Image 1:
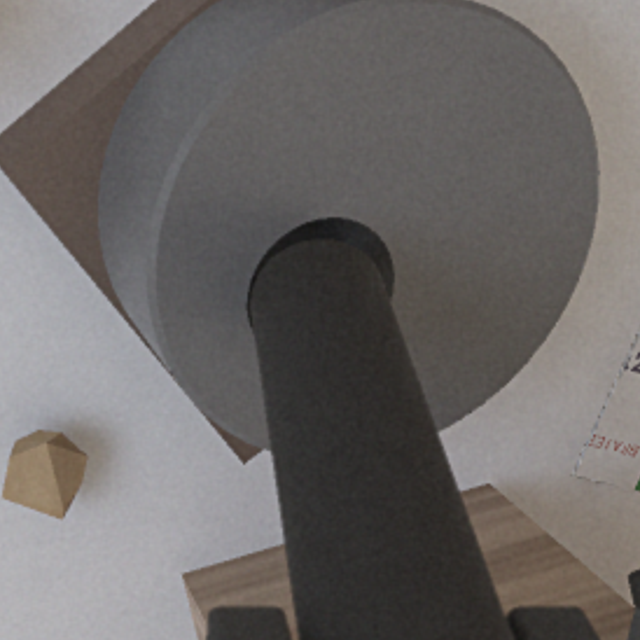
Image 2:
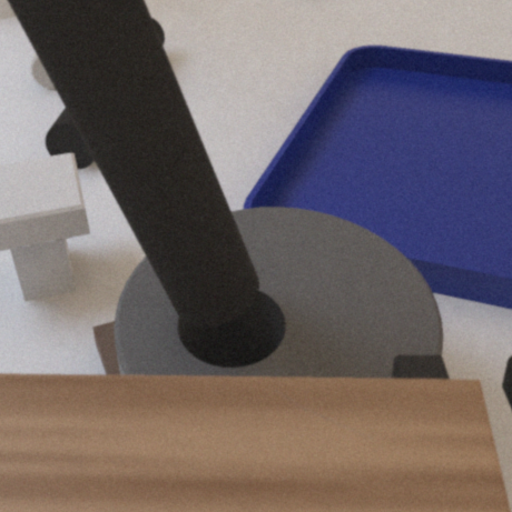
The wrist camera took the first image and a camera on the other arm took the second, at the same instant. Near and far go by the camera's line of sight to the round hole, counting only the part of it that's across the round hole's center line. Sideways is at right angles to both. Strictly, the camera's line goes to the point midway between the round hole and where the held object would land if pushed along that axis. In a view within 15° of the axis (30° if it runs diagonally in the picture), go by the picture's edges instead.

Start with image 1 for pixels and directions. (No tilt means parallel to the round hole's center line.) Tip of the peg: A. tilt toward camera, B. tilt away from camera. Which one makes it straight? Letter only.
A
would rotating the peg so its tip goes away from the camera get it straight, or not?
no
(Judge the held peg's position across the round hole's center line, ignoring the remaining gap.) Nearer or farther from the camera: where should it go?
farther
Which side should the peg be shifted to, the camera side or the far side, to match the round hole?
The far side, 4 mm.
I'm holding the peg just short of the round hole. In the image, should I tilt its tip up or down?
Down
